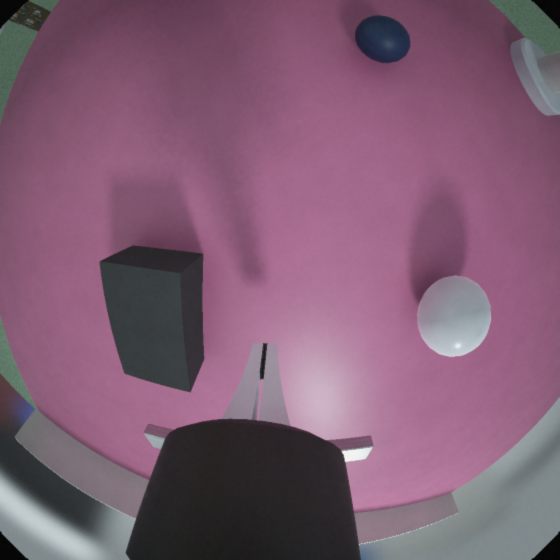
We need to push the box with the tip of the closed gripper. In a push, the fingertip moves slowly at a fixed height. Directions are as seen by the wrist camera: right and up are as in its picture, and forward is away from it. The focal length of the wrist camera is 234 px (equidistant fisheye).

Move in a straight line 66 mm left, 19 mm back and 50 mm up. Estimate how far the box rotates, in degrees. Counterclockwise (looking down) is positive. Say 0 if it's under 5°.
29

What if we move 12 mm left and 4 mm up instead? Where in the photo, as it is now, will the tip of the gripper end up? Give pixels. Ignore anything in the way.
(246, 339)
